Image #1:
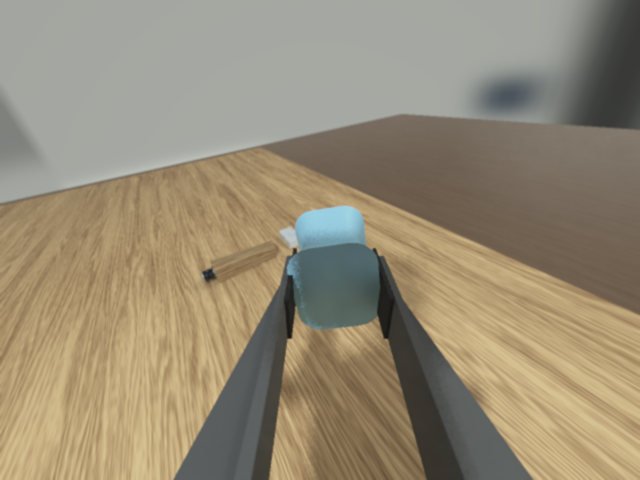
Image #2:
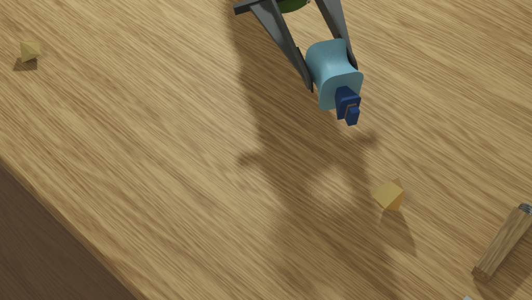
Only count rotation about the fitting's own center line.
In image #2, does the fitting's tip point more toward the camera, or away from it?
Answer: Toward
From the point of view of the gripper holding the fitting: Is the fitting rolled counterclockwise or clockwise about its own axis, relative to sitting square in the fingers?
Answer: Counterclockwise
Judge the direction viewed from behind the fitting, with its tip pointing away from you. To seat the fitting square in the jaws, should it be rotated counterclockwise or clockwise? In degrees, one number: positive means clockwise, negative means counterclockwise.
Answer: 9.2
